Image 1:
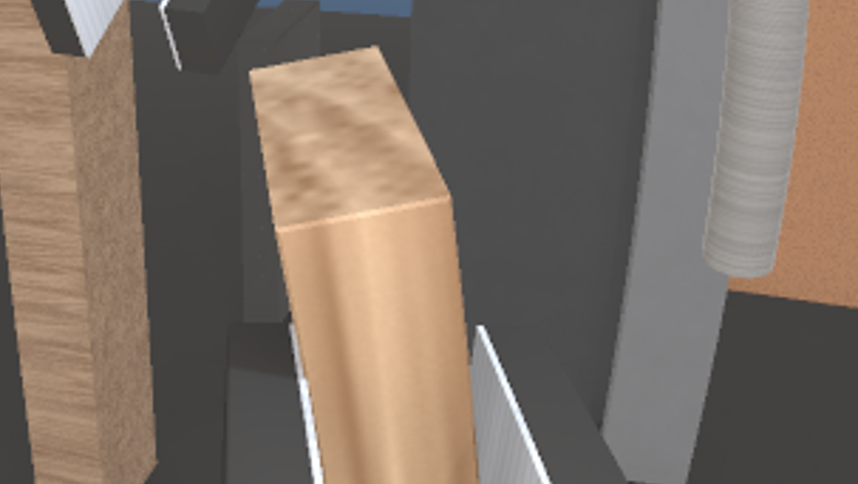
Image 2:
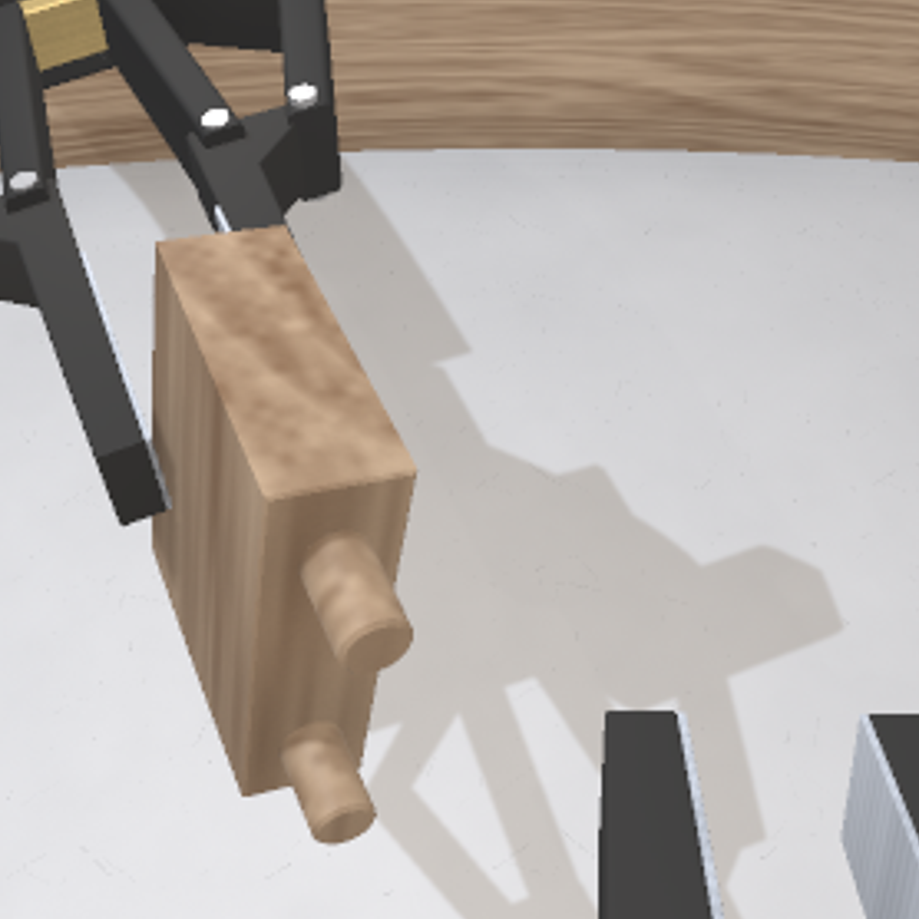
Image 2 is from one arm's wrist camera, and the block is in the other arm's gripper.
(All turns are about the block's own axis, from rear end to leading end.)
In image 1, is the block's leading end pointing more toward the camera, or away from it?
Away
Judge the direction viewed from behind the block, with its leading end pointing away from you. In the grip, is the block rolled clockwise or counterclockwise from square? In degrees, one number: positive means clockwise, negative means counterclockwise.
-13
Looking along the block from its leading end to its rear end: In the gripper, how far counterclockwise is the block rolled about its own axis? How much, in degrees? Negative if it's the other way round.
-13
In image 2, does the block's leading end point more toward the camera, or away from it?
Toward
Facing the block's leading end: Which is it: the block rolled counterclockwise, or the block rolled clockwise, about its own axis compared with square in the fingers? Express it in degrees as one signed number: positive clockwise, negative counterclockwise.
13
